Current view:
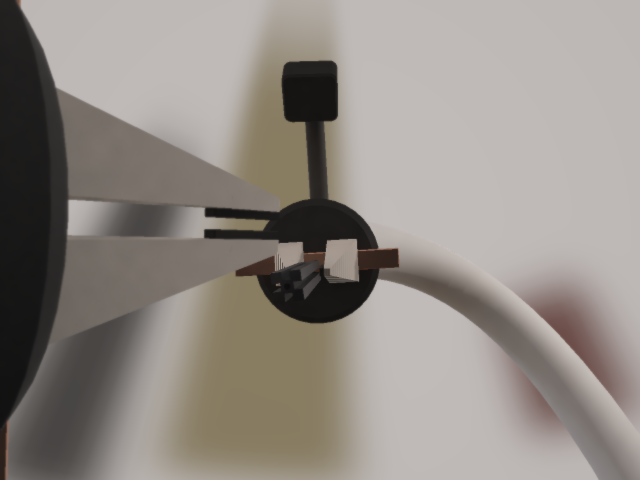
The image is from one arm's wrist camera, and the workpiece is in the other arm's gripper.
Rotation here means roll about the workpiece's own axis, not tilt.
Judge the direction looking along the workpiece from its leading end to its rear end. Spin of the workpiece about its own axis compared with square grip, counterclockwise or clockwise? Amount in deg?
counterclockwise, 5 degrees

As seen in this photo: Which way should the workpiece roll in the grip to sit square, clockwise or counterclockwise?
clockwise

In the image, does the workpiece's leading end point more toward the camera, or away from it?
toward

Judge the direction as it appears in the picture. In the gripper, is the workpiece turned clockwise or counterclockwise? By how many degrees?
counterclockwise, 5 degrees
